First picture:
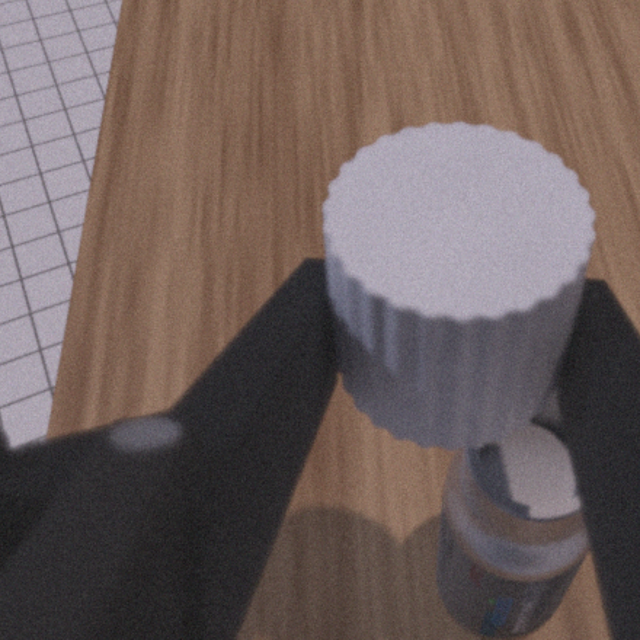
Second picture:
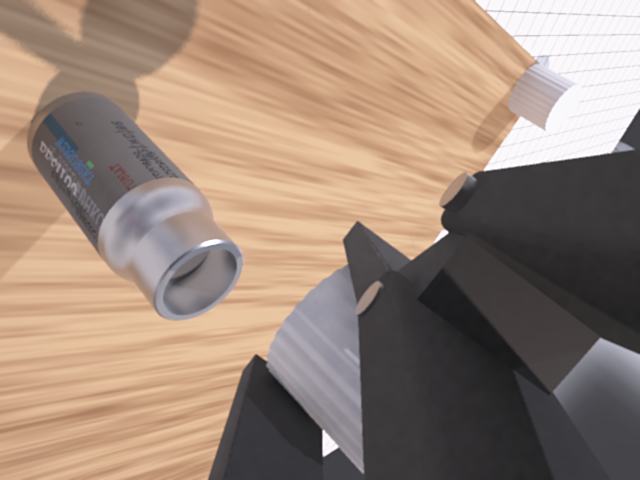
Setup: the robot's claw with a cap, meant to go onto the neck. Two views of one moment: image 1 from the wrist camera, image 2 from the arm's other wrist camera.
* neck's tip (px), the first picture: (538, 446)
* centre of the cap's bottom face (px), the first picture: (450, 348)
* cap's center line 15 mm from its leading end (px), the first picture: (455, 281)
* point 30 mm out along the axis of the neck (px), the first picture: (564, 363)
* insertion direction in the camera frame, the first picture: [-0.10, 0.62, 0.78]
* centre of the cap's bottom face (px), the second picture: (323, 318)
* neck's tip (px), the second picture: (201, 282)
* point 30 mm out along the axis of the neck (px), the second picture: (271, 365)
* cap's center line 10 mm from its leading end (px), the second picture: (356, 349)
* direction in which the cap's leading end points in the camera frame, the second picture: [-0.67, -0.60, 0.44]
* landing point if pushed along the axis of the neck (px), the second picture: (238, 229)
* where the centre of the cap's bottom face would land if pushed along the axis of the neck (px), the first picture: (442, 444)
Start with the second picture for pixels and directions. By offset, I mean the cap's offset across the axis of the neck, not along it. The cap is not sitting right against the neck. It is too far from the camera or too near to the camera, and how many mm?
Too near to the camera, by 6.7 mm.
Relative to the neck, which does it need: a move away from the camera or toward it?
away
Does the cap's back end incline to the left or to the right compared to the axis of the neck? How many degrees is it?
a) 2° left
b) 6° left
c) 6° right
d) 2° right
d
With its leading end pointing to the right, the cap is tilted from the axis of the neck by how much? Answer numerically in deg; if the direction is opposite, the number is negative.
-2
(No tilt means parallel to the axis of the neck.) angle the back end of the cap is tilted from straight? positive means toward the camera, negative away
-4°
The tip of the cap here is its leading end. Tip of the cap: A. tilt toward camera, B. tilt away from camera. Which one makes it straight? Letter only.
B
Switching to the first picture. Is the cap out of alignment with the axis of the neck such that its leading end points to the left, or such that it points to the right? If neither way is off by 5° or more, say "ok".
ok
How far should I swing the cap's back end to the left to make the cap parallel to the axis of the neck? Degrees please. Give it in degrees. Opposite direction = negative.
-1
